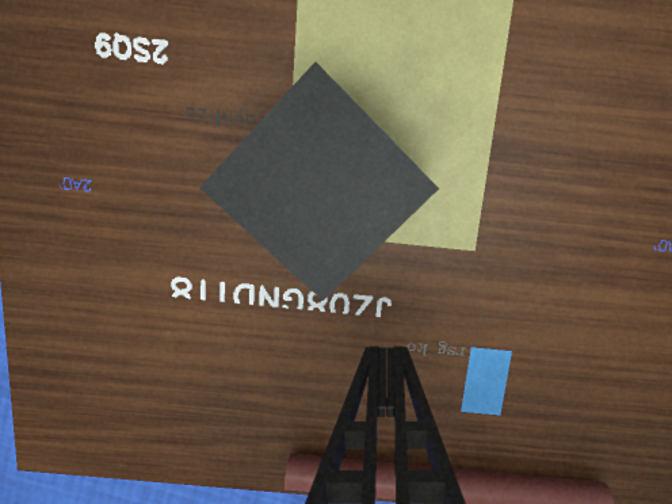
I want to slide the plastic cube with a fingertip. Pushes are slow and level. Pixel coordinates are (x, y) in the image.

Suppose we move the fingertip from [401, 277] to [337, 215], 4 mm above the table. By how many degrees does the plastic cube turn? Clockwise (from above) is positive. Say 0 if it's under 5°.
19
